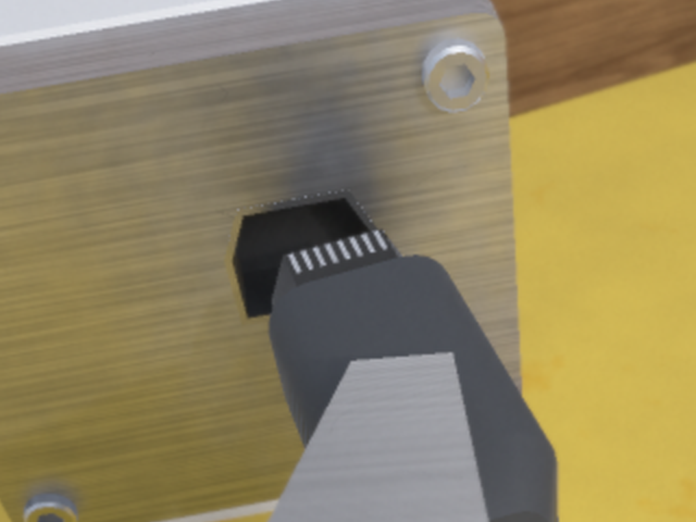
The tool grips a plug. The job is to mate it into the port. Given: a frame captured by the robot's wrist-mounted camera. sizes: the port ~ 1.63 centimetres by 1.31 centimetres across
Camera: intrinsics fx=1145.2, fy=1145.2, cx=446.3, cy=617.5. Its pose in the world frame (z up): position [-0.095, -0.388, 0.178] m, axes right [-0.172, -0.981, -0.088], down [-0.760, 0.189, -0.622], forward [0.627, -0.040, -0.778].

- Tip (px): [341, 290]
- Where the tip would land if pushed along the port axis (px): [333, 251]
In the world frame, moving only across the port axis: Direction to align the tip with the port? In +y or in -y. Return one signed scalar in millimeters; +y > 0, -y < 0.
3.4
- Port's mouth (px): [305, 258]
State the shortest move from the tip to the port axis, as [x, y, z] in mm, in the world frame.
[0.0, 3.4, -0.2]
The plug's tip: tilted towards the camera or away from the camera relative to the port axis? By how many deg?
0 degrees
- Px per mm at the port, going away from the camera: 7.8
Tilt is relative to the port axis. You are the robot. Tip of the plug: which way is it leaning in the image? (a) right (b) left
b
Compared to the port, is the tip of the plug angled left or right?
Left.
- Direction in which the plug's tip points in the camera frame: [-0.32, -0.72, 0.61]
